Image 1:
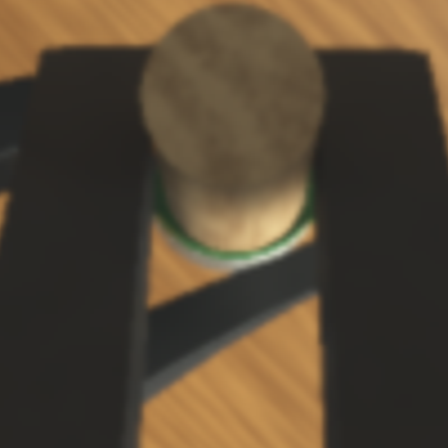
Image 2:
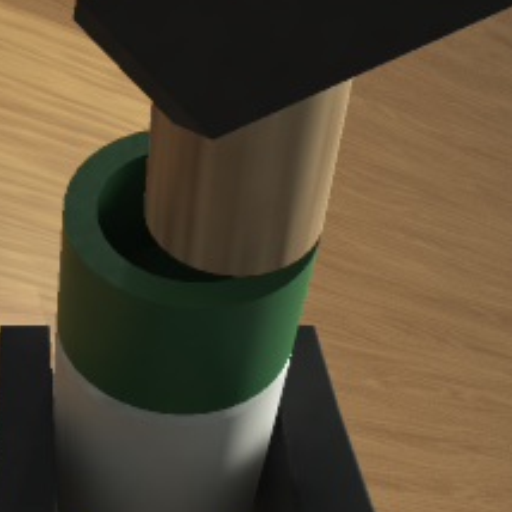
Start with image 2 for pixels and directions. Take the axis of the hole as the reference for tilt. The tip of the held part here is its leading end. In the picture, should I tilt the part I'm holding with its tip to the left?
Yes

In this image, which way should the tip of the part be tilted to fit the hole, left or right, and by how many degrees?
Left, 2 degrees

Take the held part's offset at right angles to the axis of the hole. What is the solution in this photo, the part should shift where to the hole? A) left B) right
A

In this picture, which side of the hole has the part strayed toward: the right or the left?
It has strayed toward the right.
